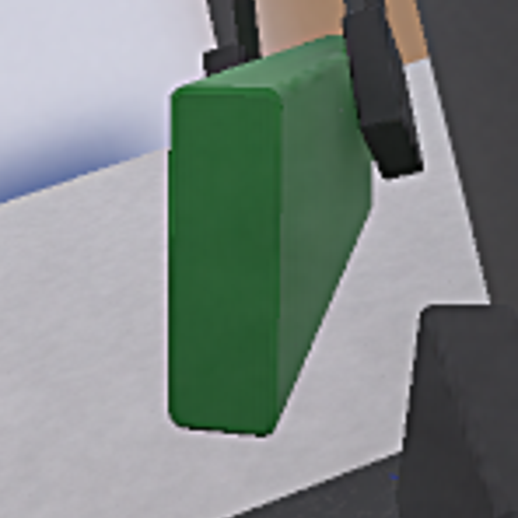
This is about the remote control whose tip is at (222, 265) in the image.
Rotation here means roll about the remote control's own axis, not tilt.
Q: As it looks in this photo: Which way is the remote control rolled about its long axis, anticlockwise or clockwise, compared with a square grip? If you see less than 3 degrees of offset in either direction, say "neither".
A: clockwise
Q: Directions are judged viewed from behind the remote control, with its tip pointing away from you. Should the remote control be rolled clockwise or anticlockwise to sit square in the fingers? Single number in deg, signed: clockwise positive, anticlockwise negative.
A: 15
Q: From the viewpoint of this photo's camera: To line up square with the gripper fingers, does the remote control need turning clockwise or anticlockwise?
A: anticlockwise
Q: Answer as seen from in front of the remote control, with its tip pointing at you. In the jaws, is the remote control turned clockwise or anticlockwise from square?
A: clockwise
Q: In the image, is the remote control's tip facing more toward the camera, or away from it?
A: toward
